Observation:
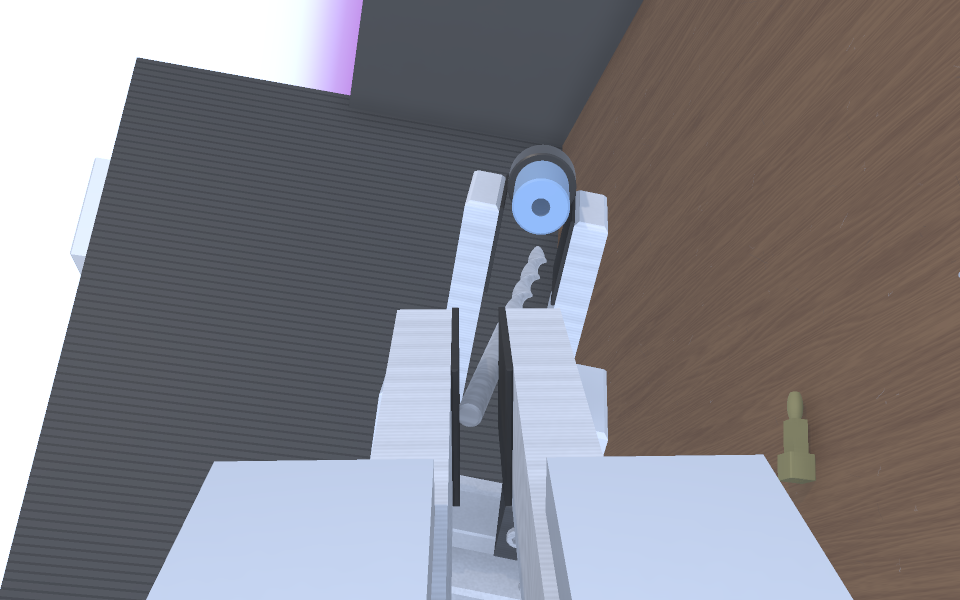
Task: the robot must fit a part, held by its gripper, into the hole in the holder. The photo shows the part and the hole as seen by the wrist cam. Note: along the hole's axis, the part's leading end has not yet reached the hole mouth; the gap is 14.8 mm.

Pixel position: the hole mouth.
[540, 207]
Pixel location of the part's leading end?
[540, 254]
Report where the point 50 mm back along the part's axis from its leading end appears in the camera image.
[481, 387]
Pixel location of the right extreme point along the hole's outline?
[550, 207]
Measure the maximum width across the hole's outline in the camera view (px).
19 px
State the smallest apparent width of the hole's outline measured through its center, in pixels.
18 px
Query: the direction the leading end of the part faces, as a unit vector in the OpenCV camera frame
[0.20, -0.38, 0.90]
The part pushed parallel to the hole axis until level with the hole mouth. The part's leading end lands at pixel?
[541, 229]
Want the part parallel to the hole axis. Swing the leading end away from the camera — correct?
yes
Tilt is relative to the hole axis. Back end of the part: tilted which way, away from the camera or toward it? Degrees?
Away from the camera, 2°
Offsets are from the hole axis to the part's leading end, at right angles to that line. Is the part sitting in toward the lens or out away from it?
out
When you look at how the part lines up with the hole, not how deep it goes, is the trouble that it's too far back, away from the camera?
Yes
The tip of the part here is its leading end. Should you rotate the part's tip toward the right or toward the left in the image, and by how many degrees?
Toward the left, 8°
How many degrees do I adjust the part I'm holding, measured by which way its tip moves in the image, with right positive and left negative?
-8°
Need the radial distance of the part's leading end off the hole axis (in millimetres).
4.3 mm
